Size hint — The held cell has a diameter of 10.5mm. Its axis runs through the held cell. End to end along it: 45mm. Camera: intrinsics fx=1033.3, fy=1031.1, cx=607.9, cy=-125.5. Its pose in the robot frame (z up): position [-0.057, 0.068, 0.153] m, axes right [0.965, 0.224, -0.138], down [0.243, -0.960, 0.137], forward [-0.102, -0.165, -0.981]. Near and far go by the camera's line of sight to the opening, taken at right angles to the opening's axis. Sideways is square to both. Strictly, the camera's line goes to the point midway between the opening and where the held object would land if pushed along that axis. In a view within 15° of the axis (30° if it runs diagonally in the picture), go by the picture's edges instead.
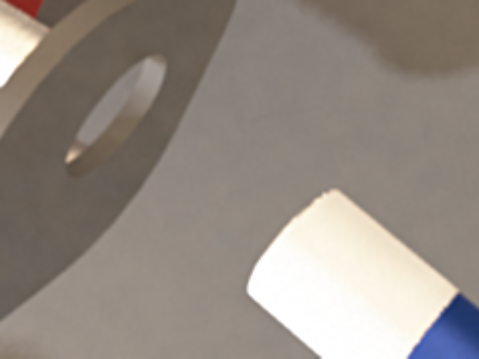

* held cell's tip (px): (292, 238)
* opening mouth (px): (118, 115)
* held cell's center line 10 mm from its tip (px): (380, 313)
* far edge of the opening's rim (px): (135, 127)
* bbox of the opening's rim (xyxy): [66, 55, 165, 178]
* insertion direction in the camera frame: [-0.87, -0.49, 0.05]
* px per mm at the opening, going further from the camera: 3.7
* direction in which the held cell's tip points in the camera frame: [-0.80, -0.58, 0.17]
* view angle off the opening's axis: 72°
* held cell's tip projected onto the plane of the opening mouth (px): (115, 132)
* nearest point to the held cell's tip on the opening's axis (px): (297, 223)
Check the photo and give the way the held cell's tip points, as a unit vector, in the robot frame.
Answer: [-0.93, 0.35, -0.13]
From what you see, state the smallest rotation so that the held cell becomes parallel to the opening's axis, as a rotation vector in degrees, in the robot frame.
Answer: [2, 7, 5]
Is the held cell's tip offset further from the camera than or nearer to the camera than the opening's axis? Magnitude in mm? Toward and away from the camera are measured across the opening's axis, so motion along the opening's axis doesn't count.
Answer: further, 2.1 mm
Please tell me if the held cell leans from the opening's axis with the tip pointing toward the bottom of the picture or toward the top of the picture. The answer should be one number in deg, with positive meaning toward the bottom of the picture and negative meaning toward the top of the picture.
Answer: -8
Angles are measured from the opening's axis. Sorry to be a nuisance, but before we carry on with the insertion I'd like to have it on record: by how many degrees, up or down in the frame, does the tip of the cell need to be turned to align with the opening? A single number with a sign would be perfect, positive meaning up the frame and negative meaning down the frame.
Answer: -8°
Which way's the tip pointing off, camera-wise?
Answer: Away from the camera.
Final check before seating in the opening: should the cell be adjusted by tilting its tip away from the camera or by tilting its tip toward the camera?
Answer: It should be adjusted by tilting its tip 4° toward the camera.
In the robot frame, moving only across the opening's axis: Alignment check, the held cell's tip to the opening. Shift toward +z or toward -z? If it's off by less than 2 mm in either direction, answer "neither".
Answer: neither
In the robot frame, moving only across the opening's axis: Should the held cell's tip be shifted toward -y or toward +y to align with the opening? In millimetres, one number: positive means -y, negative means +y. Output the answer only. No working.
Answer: -2.1
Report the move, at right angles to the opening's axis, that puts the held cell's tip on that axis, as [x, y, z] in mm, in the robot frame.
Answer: [0.6, 2.1, 1.0]
